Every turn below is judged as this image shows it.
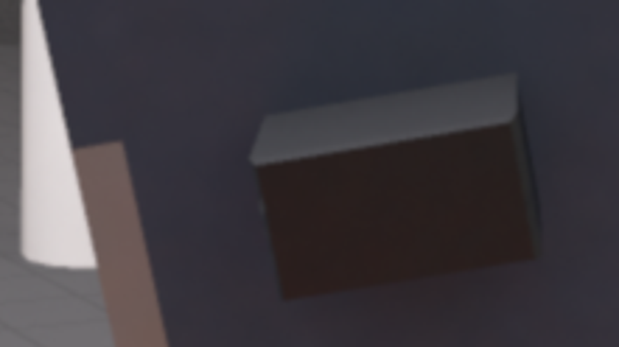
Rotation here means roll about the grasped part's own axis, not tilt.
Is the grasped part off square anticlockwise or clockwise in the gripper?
Anticlockwise

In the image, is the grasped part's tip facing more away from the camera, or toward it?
Toward
